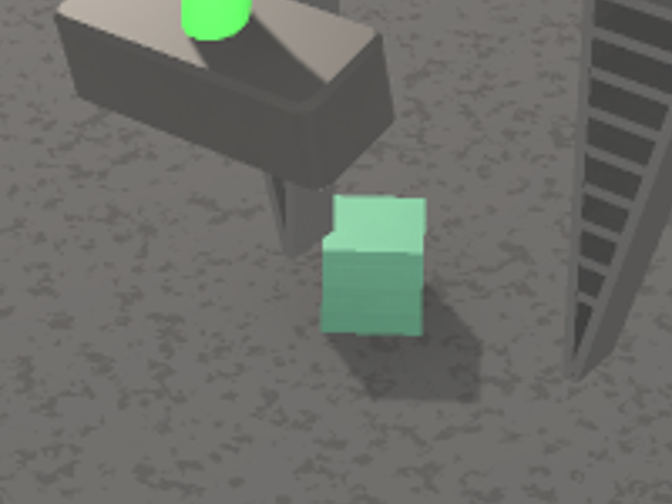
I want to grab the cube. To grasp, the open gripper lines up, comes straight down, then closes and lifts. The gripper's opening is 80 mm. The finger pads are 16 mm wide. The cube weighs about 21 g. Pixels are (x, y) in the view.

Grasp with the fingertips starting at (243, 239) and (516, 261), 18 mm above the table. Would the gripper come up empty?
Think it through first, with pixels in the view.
Way in: clear.
The fingers overlap it by 11 mm from their tips.
Width at the pads: 29 mm
Once gripped, the pads press on it head-on.
Weight: about 21 g
Center of mass: (373, 265), 2 mm horizontally from the middle of where it's gripped
The pads can hold that.
Answer: No.
